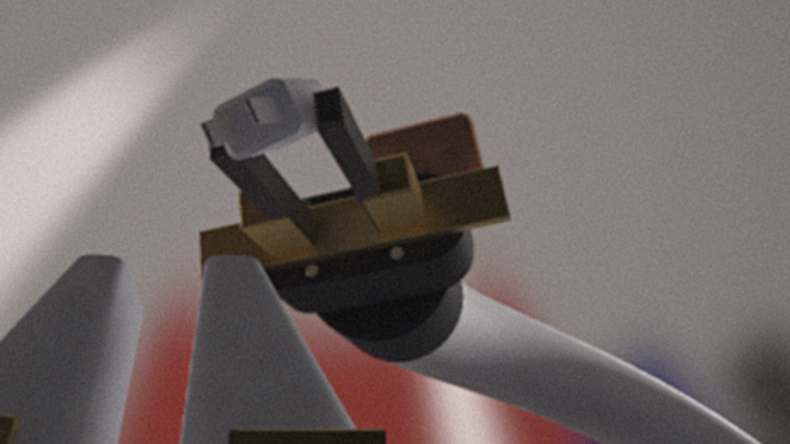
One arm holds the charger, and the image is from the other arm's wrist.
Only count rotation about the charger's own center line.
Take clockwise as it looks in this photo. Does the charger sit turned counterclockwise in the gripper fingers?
Yes
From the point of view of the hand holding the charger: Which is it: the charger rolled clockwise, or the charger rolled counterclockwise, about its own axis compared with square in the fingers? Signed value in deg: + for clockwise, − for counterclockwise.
11
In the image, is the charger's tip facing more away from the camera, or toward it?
Toward
